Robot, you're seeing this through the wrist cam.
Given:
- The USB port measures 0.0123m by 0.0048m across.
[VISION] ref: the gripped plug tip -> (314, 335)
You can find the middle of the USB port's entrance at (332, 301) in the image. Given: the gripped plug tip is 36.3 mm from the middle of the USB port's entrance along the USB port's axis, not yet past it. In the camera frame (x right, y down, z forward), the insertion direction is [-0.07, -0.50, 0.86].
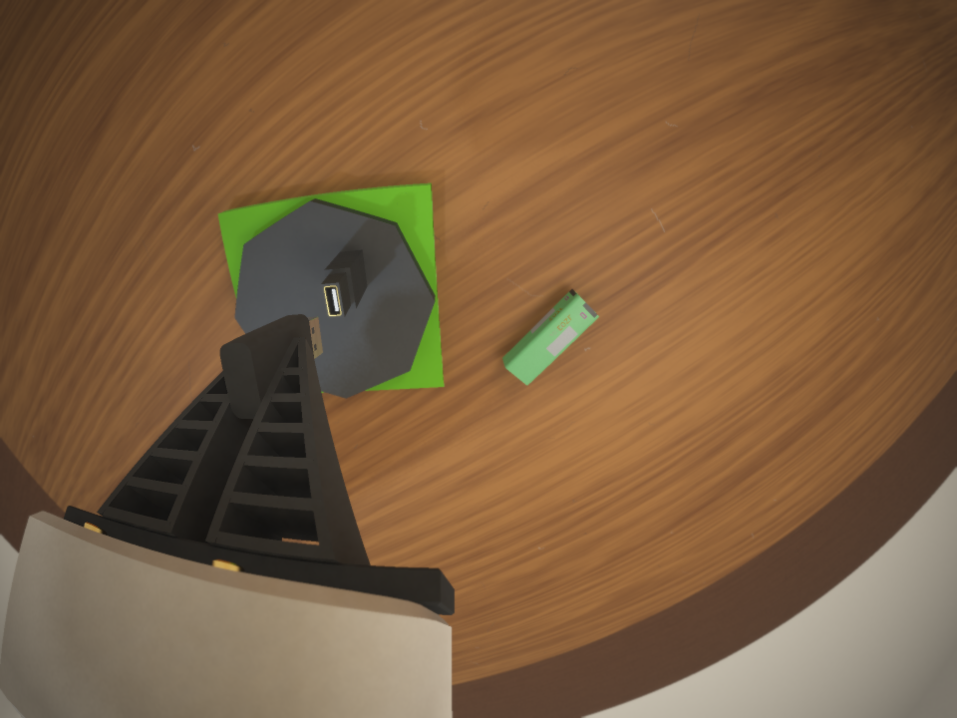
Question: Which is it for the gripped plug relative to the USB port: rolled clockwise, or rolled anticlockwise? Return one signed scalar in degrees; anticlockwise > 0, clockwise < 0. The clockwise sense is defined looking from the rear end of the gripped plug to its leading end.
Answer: 1

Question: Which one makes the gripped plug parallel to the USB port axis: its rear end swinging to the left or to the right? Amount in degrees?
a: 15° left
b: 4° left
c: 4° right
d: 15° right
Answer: c

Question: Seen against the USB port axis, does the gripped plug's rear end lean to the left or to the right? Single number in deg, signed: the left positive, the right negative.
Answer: 4

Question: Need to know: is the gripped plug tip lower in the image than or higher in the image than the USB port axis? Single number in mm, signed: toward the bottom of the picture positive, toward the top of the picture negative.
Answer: -2.8

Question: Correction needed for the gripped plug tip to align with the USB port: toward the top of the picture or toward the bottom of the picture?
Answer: Down

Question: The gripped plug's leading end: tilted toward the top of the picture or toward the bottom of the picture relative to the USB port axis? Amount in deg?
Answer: Down, 14°

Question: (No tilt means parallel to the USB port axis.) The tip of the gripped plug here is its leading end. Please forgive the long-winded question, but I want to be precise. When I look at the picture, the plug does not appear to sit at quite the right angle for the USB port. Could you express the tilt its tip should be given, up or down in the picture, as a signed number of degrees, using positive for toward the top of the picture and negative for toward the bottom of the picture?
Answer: +14°

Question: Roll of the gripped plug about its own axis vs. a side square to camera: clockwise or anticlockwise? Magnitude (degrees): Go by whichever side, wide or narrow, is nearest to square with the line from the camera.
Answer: Clockwise, 25°

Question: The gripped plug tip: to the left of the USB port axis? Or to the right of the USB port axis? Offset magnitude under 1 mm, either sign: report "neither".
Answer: Right

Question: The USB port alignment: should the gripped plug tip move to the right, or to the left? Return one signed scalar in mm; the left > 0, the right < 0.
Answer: 3.5
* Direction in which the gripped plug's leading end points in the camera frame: [0.01, -0.28, 0.96]
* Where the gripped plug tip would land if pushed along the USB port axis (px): (340, 294)
